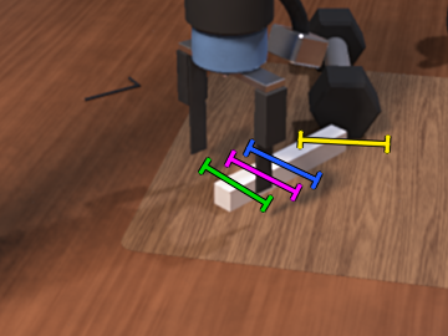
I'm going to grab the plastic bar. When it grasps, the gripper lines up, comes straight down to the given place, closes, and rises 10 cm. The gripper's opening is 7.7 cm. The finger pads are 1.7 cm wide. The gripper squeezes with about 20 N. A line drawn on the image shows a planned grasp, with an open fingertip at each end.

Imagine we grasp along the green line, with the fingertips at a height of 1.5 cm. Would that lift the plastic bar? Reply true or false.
true
